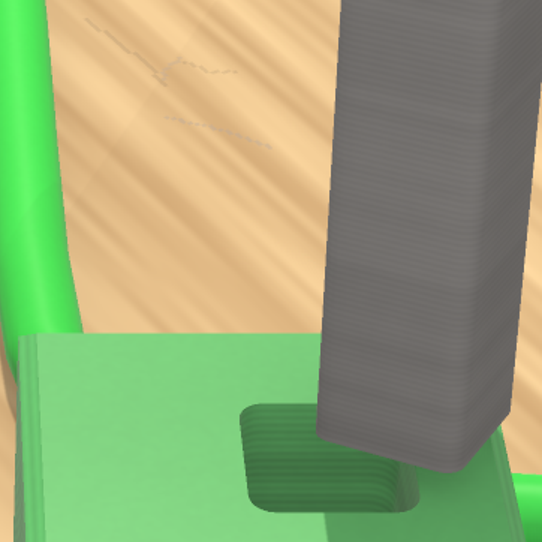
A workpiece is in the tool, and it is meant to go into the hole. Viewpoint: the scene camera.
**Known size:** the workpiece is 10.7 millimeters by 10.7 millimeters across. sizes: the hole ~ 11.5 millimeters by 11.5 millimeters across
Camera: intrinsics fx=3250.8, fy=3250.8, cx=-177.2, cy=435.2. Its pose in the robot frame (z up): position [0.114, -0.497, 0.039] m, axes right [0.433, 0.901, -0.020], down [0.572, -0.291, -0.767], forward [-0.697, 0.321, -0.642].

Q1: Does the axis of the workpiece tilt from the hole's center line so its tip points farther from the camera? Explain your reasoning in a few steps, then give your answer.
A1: Tip at [413, 420]
20 mm back along its center line: [433, 157]
If it were straight, that would be at [443, 181]
The difference has a component of 25.4 px farther from the camera
At about 8.86 px/mm, that's 25.4 / 8.86 = 2.9 mm
Its upper end leans asin(2.9 / 20) = 8° that way, so its tip points closer to the camera
Answer: no
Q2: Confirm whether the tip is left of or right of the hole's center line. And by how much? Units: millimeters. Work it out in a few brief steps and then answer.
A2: Tip at [413, 420], hole at [328, 456]
Gap along the axis ≈ 1.2 mm
Pushed straight in, it lands at [411, 433]
Its miss has a component of 80.2 px right
Scale that way ≈ 14.85 px/mm
Offset = 80.2 / 14.85 = 5.4 mm
Answer: 5.4 mm right
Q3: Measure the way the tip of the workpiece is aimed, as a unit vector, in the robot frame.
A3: [0.14, -0.06, -0.99]
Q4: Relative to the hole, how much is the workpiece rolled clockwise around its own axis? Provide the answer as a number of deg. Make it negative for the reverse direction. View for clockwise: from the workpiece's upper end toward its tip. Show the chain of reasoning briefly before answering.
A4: Across its tip, its midline runs from [341, 401] to [487, 440]
Matched to the hole, that would run from [334, 421] to [491, 419]
So it's rolled about 30° clockwise
Answer: +30
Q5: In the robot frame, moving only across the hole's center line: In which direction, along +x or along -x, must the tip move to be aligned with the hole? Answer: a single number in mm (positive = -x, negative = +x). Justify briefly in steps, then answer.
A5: Move right ≈ -5.4 mm, along [0.60, 0.80, 0.00]
Move farther from the camera ≈ -3.5 mm, along [-0.80, 0.60, 0.00]
x: -5.4 × 0.6 + -3.5 × -0.8 = -0.4 mm
Answer: +0.4
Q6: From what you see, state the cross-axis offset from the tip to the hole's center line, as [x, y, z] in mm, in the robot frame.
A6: [-0.5, -6.4, 0.0]
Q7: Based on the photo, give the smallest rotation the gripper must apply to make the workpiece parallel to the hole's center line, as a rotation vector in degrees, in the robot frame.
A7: [3, 8, 0]
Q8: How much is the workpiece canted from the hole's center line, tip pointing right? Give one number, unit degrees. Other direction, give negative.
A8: +2
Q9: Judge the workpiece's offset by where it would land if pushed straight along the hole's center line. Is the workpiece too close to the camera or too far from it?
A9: Too far
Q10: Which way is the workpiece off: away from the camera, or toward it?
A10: away
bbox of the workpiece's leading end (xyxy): [308, 367, 516, 477]
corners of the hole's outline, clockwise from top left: [237, 403], [403, 403], [423, 512], [250, 512]
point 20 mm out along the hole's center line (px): [353, 218]
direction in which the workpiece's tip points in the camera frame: [0.03, 0.85, 0.52]
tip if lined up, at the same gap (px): [329, 443]
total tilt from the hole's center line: 9°
